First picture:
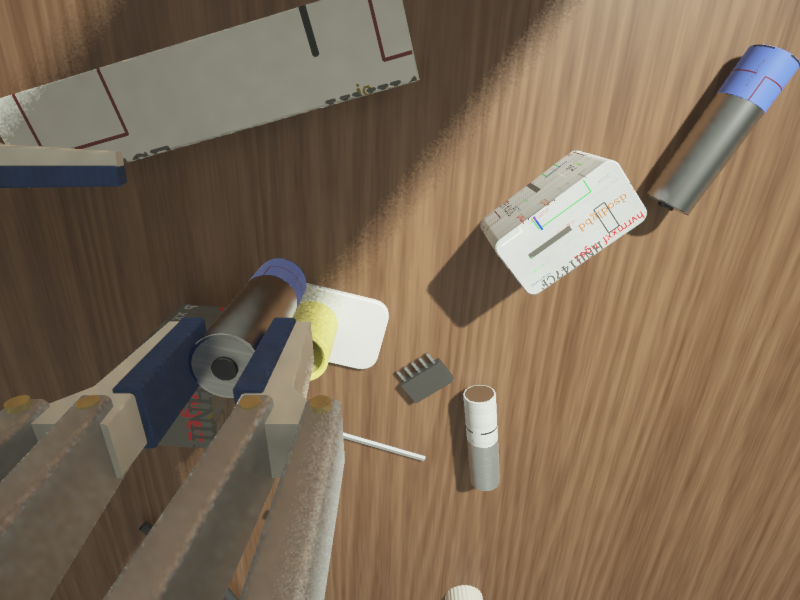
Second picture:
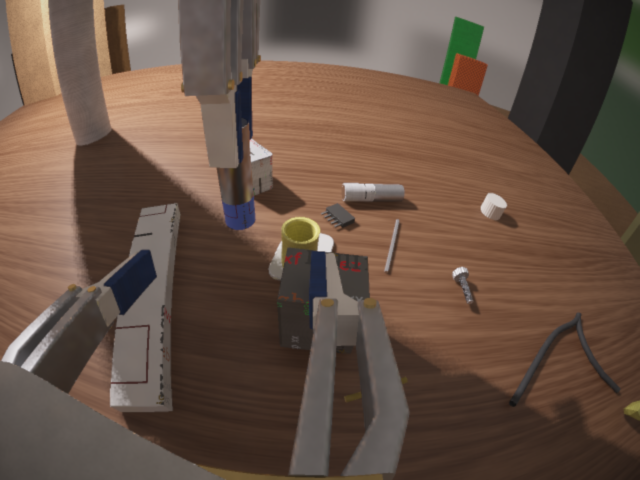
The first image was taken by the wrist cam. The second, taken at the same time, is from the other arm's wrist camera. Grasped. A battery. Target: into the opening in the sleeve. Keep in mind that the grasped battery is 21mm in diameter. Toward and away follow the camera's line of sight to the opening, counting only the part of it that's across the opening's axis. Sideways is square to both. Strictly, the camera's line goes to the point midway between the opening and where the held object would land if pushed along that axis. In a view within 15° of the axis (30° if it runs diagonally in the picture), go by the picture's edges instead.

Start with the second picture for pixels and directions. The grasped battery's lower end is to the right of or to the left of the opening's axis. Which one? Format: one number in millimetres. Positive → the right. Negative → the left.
-41.4
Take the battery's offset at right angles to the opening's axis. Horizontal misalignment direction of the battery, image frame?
left
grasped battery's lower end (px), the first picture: (281, 281)
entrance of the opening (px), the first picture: (299, 357)
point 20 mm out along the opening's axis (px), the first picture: (290, 380)
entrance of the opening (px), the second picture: (300, 229)
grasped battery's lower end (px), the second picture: (240, 220)
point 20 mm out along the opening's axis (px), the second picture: (302, 207)
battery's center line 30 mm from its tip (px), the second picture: (235, 183)
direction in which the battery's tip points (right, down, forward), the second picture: [-0.07, 0.71, 0.70]
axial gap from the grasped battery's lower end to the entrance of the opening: 8.3 mm
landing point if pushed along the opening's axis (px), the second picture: (241, 229)
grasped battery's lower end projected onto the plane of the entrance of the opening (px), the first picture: (286, 274)
